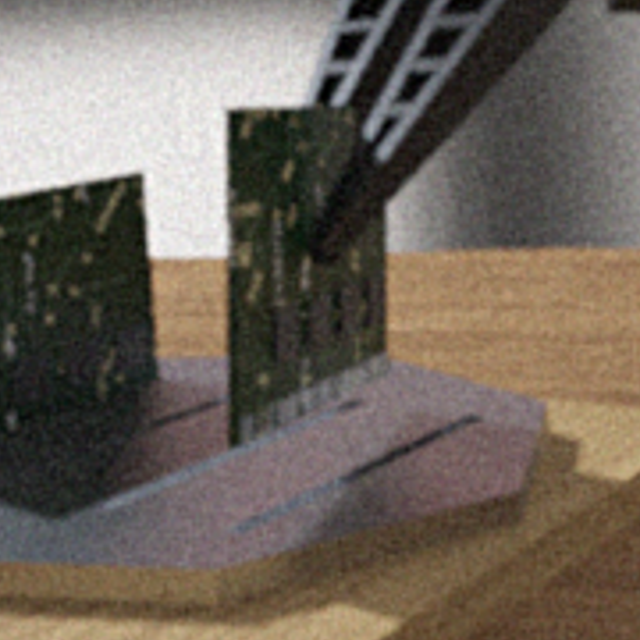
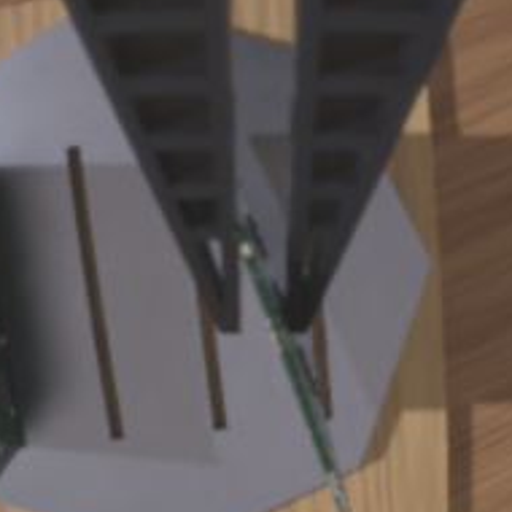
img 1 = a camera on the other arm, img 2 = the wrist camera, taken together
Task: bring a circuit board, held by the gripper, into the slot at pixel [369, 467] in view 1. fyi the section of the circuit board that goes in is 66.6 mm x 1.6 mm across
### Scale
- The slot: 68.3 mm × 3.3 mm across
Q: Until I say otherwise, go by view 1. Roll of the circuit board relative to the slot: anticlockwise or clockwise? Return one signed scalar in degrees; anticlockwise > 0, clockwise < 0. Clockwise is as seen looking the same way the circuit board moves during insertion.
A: 15
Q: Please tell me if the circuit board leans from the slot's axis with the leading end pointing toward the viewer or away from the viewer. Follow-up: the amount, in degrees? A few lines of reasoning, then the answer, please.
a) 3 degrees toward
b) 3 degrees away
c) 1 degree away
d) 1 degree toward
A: If it were straight, the circuit board would be seen about 76° from end-on
It's seen about 79° from end-on
Its back end leans 79 - 76 = 3° away from the viewer, so its leading end points toward the viewer
=> a
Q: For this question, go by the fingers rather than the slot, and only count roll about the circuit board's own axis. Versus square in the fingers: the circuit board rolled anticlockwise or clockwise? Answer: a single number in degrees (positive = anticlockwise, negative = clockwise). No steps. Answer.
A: 21
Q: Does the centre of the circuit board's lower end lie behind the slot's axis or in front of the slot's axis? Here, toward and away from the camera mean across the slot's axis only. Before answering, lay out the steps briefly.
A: Leading end at (318, 406), slot at (369, 467)
Gap along the axis ≈ 8.7 mm
Pushed straight in, it lands at (321, 460)
Its miss has a component of 9.7 px away from the viewer
Scale that way ≈ 1.83 px/mm
Offset = 9.7 / 1.83 = 5.3 mm
=> Behind
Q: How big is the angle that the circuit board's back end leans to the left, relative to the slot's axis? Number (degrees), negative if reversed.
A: -3
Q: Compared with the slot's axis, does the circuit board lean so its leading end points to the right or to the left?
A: Left
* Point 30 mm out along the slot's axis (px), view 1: (357, 277)
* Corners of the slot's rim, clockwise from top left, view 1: (224, 531), (469, 414), (486, 416), (242, 534)
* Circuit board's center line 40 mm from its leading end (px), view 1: (314, 156)
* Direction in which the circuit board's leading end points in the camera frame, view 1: [0.01, 1.00, 0.01]
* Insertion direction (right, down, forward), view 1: [0.07, 1.00, 0.07]
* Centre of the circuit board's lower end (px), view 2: (271, 285)
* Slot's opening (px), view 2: (313, 273)
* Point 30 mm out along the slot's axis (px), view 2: (322, 302)
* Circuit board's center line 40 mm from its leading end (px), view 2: (272, 312)
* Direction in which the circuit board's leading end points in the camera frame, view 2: [0.01, -0.24, 0.97]
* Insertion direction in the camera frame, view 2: [0.01, -0.31, 0.95]
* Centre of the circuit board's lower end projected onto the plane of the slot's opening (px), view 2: (271, 277)
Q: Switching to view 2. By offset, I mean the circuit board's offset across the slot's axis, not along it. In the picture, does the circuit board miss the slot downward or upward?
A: It misses downward in the picture.
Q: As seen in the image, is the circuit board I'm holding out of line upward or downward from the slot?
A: downward
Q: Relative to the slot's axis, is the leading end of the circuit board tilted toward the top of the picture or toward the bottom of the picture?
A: Down
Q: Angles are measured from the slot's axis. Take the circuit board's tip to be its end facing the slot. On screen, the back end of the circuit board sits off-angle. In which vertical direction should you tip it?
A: Down
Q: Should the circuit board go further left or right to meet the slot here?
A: right
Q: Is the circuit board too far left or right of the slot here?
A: left
